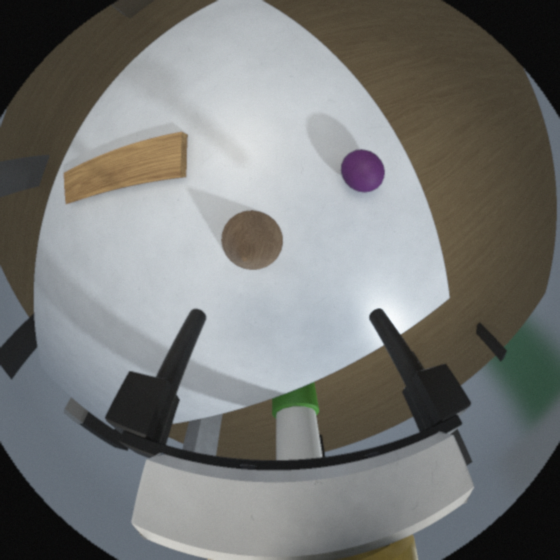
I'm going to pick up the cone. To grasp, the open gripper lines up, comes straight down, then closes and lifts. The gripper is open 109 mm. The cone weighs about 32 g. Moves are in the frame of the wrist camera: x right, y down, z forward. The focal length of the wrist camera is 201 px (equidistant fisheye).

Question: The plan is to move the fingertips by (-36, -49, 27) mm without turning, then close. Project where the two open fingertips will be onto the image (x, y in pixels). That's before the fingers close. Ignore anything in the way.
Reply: (179, 249) and (312, 247)

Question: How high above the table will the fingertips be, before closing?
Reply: 42 mm

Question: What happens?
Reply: It slips out as the fingers close.
